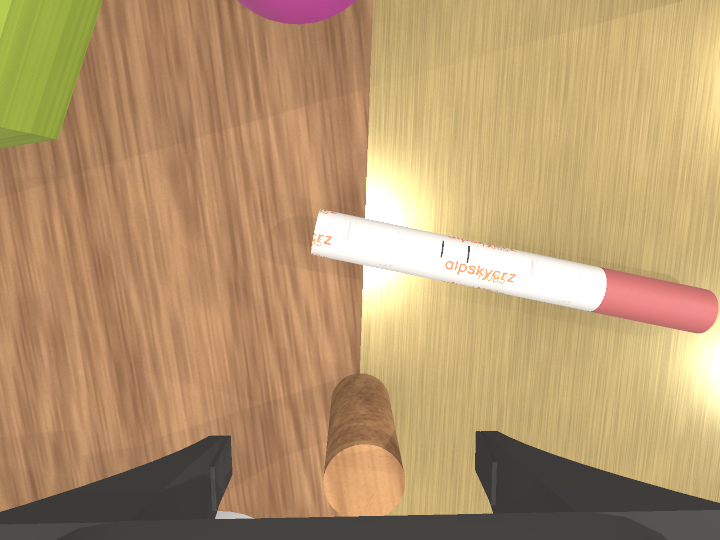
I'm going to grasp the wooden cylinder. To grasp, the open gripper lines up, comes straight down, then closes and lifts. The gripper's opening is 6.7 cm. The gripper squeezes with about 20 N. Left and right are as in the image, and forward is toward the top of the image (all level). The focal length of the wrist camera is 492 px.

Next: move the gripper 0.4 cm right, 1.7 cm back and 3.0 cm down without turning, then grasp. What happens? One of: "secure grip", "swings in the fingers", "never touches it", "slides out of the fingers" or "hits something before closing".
secure grip
